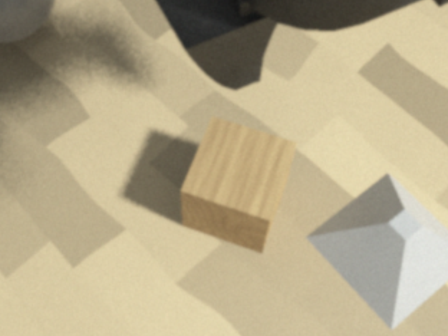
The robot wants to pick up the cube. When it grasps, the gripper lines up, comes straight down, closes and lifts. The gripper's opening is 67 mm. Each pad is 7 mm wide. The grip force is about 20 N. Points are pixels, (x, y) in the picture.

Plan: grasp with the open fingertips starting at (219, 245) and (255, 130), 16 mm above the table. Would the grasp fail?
No.
